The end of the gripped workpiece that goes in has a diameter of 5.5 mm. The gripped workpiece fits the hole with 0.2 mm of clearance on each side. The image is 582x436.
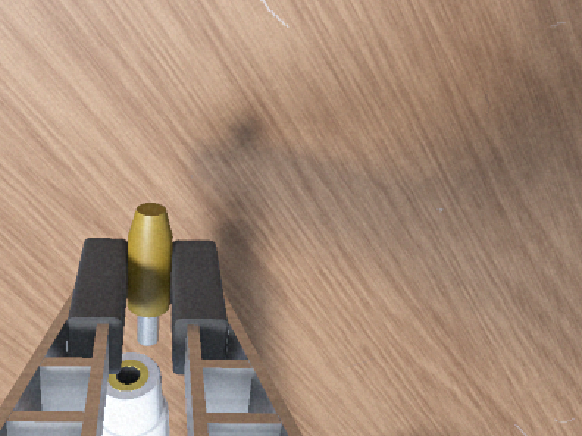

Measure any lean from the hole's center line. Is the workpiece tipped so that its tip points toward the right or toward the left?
Its tip points toward the left.
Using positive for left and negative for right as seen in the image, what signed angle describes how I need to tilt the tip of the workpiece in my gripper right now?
-4.4°
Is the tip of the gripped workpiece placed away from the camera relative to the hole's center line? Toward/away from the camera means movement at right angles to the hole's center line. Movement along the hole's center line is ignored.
yes
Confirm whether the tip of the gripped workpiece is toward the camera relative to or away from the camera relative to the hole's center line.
away
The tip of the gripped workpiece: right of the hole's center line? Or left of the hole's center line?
right
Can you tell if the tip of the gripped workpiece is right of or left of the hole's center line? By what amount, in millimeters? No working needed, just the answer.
5 mm right
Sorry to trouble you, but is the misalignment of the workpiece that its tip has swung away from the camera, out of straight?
No
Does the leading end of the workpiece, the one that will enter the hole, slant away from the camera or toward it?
toward
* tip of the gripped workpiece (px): (147, 341)
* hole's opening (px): (128, 375)
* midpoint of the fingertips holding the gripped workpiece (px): (149, 263)
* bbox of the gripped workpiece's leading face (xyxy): [139, 336, 155, 346]
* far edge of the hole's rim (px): (127, 366)
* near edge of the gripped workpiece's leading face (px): (148, 346)
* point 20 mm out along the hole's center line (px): (122, 312)
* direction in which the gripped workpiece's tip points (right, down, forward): [-0.04, 0.92, 0.39]
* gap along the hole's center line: 5 mm
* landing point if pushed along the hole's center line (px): (148, 355)
